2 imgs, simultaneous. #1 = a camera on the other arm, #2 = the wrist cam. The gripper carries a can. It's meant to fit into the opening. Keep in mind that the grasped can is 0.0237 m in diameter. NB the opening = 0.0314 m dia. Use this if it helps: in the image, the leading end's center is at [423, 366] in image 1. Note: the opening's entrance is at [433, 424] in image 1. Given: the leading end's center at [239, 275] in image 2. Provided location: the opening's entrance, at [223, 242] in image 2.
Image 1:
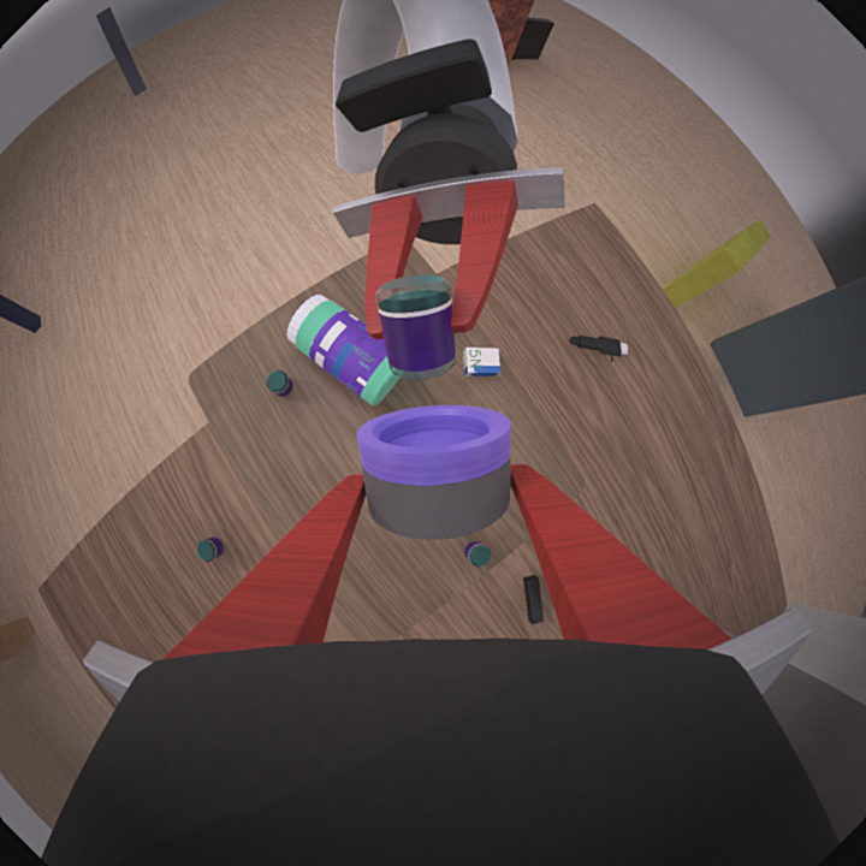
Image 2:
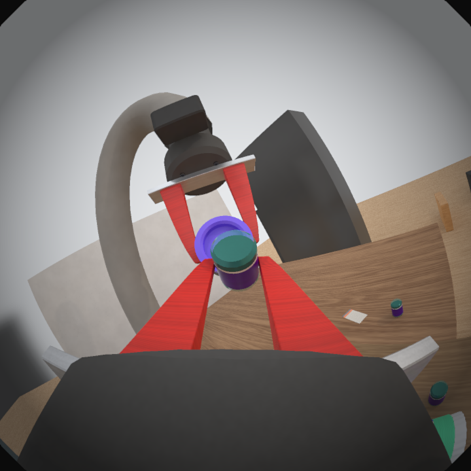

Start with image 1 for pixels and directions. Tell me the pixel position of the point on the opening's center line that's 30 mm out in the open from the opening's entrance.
[425, 317]
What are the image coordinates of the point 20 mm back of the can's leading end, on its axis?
[416, 313]
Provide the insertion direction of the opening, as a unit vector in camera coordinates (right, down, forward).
[0.07, 0.94, 0.32]
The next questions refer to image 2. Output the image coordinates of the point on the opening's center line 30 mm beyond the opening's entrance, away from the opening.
[217, 224]
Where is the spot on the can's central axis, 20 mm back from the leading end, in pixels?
[235, 257]
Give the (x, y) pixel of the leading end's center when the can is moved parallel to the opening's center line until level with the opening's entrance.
[240, 278]
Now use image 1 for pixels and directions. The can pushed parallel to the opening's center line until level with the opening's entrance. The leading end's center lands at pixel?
[426, 400]
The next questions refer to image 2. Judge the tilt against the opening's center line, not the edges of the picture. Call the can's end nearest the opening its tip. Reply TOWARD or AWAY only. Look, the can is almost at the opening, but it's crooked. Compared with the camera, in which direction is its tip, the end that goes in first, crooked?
TOWARD
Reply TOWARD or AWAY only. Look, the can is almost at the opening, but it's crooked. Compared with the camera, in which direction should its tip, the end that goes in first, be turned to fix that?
AWAY
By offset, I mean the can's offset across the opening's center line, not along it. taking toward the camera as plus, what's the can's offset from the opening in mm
+29.3 mm
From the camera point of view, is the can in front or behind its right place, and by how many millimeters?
In front, 29.3 mm
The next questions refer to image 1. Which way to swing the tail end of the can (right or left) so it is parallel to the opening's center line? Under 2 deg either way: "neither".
Right
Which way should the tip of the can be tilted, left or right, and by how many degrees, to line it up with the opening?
Left, 3 degrees
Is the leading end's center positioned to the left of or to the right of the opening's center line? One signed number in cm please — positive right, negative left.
-0.18
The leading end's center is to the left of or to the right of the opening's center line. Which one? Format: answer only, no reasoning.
Left
